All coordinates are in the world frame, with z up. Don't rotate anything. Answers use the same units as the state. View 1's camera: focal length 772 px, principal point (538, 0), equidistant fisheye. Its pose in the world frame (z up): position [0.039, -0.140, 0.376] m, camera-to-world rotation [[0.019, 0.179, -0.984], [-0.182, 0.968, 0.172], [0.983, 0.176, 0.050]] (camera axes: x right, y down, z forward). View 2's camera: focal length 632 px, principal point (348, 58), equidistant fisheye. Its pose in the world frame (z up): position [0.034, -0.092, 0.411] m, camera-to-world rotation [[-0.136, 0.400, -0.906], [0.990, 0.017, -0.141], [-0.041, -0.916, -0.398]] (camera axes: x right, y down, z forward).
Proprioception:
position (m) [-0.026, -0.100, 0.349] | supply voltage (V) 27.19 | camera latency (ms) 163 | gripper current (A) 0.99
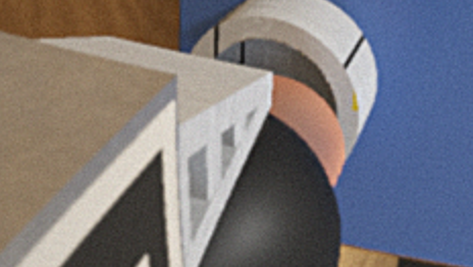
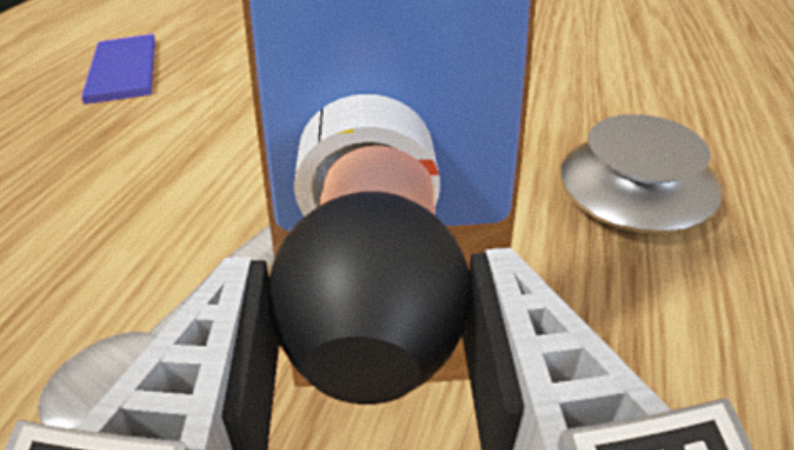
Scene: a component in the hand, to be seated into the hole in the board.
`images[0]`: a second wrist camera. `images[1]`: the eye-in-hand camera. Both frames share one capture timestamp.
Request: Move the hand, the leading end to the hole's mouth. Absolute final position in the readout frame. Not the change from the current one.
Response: [-0.030, -0.102, 0.346]
